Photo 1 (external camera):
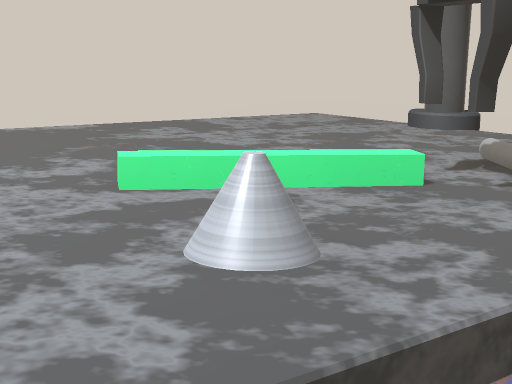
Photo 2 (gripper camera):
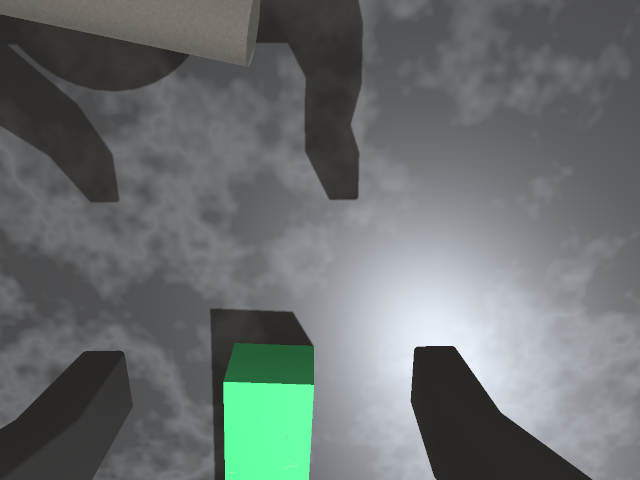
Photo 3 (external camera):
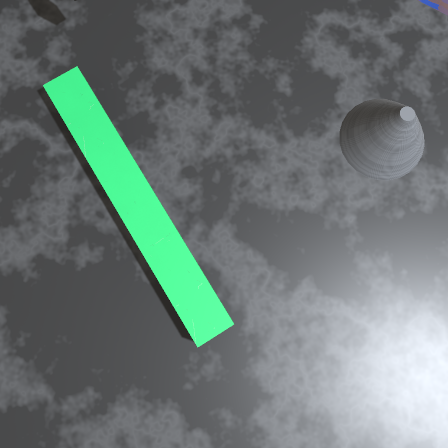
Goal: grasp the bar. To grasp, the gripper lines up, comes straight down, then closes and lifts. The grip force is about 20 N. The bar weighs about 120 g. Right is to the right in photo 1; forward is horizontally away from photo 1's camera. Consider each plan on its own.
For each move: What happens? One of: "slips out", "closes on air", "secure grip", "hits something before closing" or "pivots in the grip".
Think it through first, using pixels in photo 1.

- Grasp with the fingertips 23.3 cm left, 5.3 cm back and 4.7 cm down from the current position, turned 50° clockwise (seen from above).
Open fingertips: (82, 181) and (151, 170)
Their height above the table: 0.9 cm
Way in: a finger hits the bar at (151, 150).
Answer: hits something before closing

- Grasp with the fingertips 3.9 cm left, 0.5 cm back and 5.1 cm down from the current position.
Open fingertips: (380, 170) and (417, 184)
Their height above the table: 0.4 cm
Way in: clear.
The fingers overlap it by 1.8 cm from their tips.
Width at the pads: 2.8 cm
Once gripped, the pads press on it head-on.
Weight: about 120 g
Center of mass: (273, 168), 9.3 cm horizontally from the middle of where it's gripped
The pads can hold that.
Answer: secure grip
